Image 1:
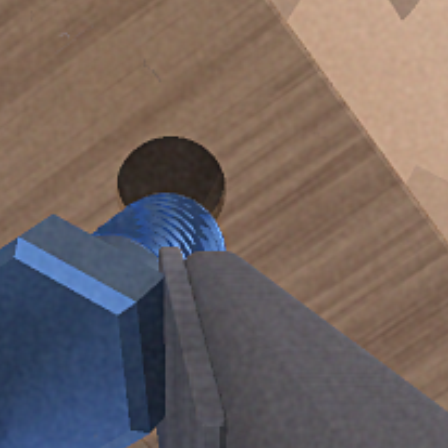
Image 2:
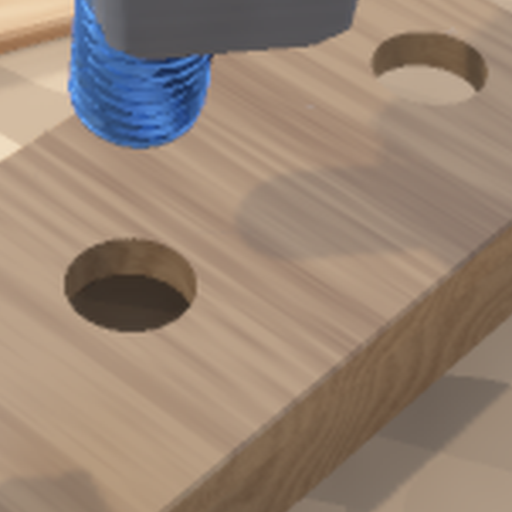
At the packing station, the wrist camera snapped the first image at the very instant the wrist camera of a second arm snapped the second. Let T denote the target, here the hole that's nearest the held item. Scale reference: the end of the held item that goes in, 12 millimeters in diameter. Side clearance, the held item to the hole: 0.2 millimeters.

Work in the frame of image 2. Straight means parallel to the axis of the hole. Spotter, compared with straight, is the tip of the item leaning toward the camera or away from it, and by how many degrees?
Away from the camera, 18°
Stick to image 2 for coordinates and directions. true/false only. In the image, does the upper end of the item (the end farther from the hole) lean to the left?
false
